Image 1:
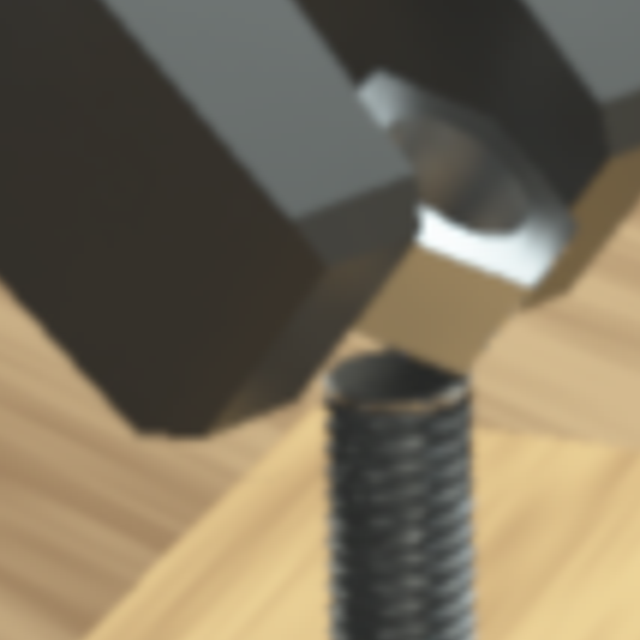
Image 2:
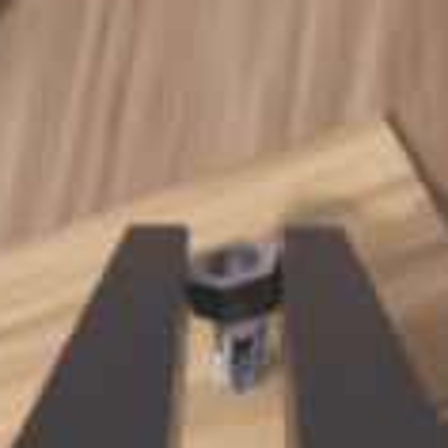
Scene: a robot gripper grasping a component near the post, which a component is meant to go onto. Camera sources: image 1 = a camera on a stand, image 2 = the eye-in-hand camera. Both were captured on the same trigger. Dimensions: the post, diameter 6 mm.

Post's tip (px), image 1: [397, 374]
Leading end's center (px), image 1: [386, 272]
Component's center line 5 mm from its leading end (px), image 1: [452, 179]
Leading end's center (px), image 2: [240, 302]
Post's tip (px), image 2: [240, 313]
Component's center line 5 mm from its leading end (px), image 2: [232, 262]
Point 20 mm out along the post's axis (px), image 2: [242, 224]
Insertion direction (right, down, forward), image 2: [0.00, 0.49, 0.87]
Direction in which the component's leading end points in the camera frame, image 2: [0.18, 0.87, 0.46]
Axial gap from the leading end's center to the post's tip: 4 mm
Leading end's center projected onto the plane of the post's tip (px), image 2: [239, 318]
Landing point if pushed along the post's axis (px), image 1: [387, 369]

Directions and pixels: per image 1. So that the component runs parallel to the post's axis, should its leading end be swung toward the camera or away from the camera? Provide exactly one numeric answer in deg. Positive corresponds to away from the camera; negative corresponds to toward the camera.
-16

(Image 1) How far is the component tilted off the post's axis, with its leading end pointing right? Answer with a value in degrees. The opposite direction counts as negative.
-31

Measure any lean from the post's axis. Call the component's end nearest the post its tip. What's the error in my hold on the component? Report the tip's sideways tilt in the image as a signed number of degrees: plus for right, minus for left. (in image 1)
-31°

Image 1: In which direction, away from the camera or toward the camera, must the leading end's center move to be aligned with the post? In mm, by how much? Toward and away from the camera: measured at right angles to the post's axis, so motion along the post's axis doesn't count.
0 mm
